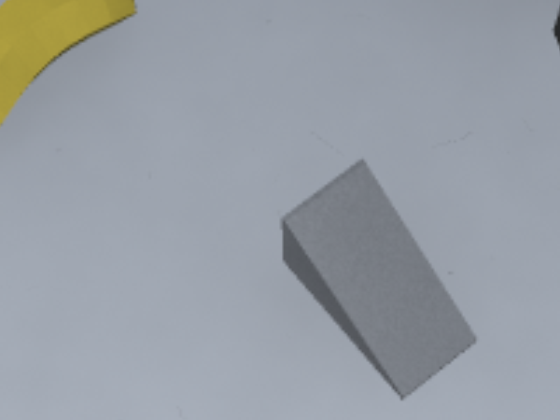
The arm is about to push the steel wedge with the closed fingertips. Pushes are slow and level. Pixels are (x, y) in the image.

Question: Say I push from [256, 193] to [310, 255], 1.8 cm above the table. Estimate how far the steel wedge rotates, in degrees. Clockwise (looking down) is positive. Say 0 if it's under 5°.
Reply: -14
